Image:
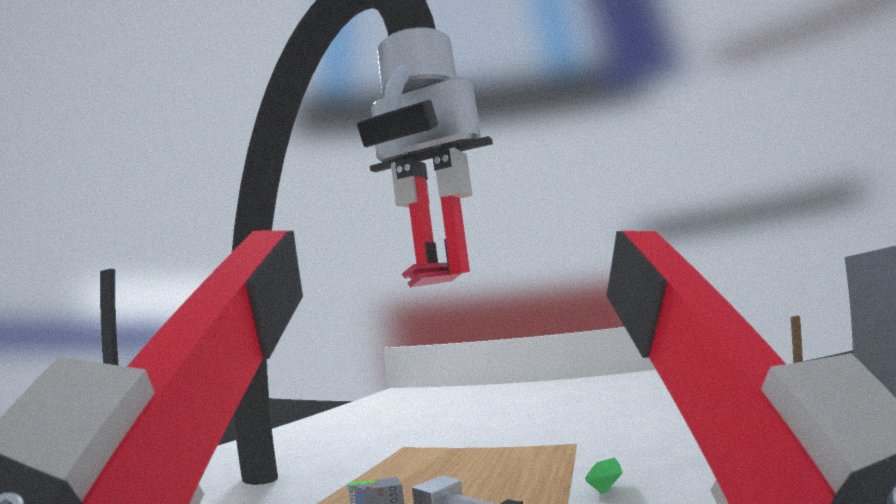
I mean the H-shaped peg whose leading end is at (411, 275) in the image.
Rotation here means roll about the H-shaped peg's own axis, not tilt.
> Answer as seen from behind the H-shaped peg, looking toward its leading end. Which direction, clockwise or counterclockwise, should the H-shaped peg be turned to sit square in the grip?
Counterclockwise
